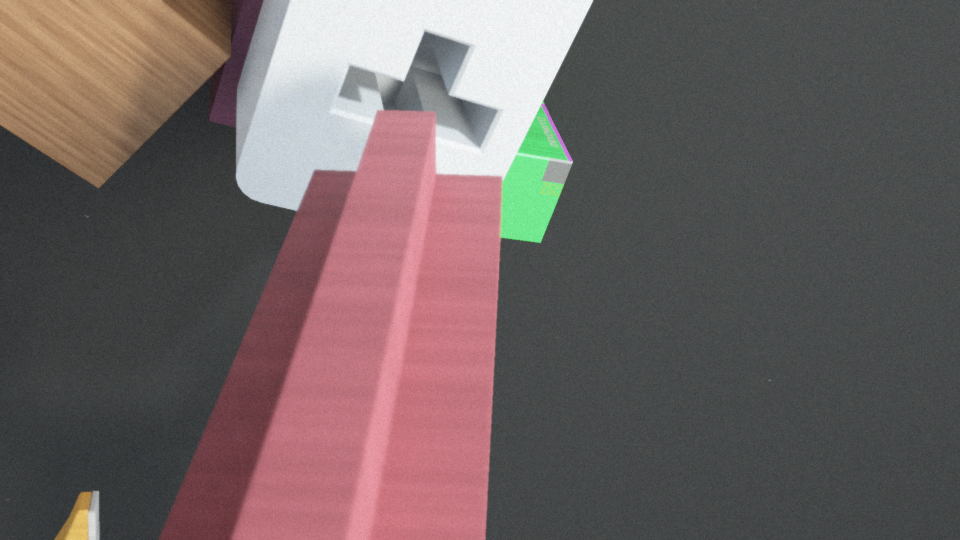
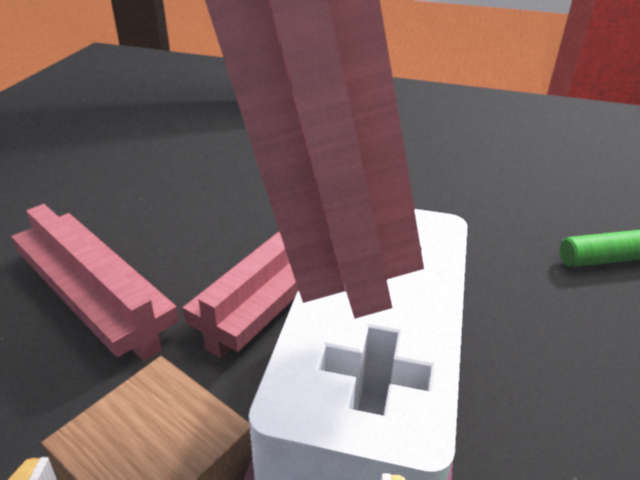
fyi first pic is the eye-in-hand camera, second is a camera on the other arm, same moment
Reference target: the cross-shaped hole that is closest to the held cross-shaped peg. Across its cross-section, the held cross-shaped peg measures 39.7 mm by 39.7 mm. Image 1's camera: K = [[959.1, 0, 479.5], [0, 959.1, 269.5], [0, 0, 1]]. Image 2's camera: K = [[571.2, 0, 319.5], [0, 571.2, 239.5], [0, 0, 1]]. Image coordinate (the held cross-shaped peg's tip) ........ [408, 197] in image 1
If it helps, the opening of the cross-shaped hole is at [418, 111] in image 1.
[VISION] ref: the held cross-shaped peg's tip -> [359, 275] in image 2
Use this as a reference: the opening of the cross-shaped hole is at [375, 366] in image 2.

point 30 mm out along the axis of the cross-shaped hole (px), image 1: [436, 175]
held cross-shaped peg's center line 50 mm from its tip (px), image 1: [377, 337]
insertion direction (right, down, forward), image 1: [-0.19, -0.62, 0.77]
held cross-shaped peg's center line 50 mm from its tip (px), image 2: [325, 133]
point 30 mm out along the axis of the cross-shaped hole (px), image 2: [382, 305]
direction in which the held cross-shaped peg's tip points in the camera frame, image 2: [0.23, 0.82, 0.53]
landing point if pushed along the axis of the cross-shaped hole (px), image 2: [353, 363]
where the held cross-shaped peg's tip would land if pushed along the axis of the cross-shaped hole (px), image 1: [386, 103]
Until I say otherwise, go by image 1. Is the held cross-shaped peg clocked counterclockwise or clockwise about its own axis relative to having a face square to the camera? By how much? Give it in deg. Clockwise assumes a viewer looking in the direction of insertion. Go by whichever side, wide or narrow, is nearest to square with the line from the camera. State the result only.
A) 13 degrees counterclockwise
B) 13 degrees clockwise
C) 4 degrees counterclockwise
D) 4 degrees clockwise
A
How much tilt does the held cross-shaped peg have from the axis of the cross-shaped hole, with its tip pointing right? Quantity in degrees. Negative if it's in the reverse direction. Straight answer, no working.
+12
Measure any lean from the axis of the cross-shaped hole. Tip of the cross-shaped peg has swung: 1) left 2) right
2
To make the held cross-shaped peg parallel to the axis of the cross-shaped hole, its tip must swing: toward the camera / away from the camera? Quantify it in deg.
toward, 9 degrees
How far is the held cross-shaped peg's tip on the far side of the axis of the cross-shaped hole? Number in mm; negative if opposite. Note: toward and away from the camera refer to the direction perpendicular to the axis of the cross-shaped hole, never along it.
-4
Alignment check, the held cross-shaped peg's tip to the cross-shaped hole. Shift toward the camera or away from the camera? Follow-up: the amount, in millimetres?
away, 4 mm
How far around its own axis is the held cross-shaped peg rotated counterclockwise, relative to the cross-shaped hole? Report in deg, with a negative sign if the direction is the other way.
+22
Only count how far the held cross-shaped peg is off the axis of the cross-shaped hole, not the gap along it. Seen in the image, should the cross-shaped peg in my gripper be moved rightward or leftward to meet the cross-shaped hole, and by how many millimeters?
Rightward, 7 mm
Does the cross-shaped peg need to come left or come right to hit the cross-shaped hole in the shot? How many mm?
Right, 7 mm
